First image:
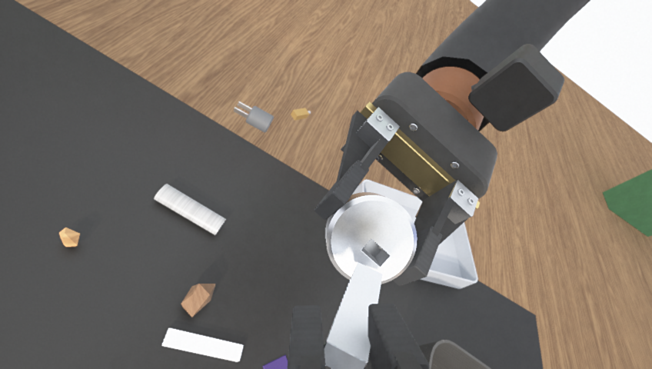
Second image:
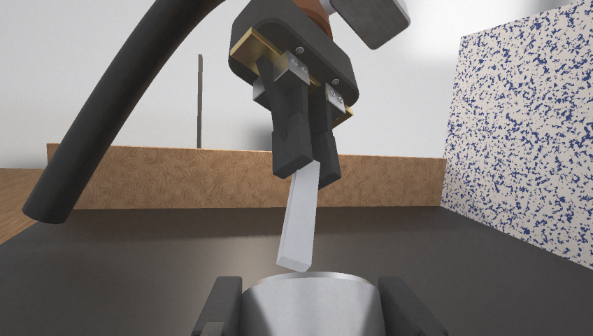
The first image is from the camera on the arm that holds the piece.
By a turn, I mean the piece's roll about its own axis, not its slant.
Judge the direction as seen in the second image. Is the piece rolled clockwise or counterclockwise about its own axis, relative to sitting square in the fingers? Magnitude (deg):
22° counterclockwise
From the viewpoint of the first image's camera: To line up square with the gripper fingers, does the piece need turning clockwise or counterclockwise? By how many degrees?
22° counterclockwise
